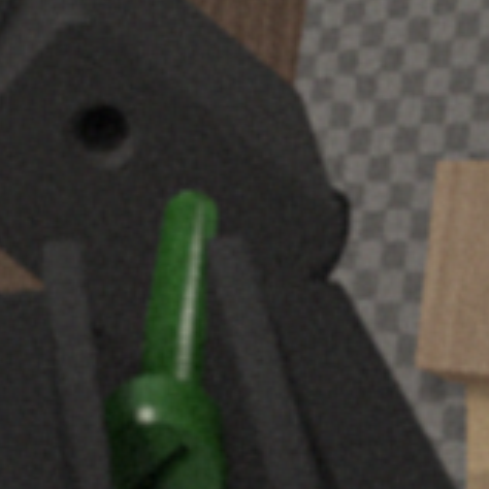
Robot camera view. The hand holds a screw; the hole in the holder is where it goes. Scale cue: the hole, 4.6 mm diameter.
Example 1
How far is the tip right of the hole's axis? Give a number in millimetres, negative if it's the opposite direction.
6.5
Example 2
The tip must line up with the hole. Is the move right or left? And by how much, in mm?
6.5 mm left
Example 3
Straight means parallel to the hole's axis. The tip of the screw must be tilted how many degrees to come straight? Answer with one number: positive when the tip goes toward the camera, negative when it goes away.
+4°
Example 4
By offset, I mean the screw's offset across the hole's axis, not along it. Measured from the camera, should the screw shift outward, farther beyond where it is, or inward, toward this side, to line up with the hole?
Outward
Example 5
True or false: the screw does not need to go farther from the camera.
False
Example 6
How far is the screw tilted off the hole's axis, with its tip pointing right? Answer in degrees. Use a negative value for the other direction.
8
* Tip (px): [192, 215]
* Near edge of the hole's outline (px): [100, 110]
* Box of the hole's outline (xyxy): [76, 110, 129, 159]
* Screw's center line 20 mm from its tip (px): [171, 367]
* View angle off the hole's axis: 27 degrees
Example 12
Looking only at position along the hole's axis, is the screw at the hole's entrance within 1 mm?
No
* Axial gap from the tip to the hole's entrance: 18.5 mm
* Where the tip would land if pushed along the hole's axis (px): [175, 103]
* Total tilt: 9 degrees
